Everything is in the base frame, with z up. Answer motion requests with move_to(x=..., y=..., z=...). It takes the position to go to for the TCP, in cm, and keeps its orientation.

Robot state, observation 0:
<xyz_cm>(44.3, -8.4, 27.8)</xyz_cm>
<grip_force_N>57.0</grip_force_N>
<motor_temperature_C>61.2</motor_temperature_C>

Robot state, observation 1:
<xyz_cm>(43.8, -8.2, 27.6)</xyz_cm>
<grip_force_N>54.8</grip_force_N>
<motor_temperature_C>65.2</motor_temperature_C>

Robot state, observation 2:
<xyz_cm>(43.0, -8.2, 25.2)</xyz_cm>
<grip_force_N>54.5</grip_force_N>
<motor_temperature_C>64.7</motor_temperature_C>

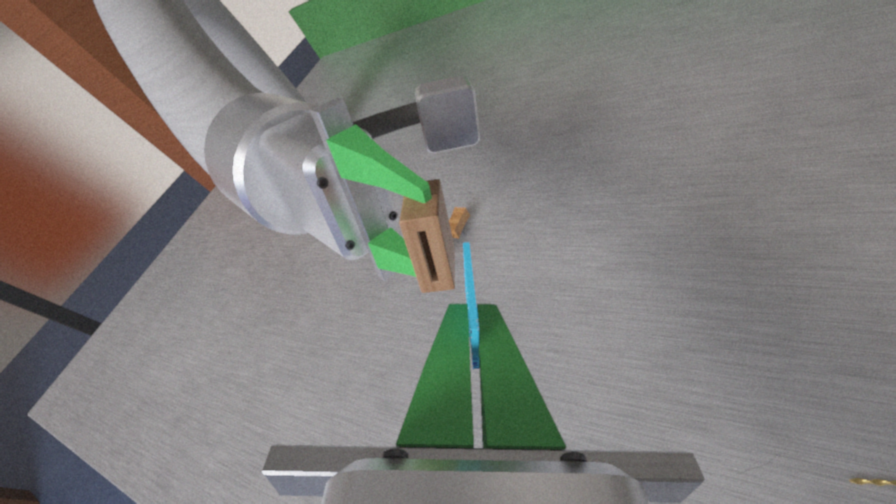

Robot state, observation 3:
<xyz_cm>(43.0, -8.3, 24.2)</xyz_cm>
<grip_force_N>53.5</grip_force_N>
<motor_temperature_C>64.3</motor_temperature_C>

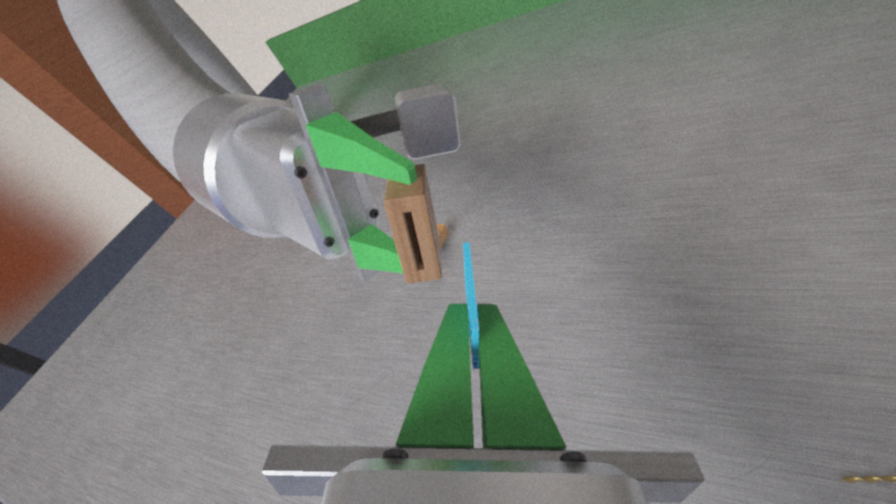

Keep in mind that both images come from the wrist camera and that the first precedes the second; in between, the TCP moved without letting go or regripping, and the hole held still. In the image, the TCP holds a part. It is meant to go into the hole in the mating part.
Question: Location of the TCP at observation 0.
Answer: (44.3, -8.4, 27.8)
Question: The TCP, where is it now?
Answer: (43.0, -8.3, 24.2)
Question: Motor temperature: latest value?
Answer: 64.3 C
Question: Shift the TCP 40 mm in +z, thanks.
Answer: move_to(x=43.0, y=-8.3, z=28.2)
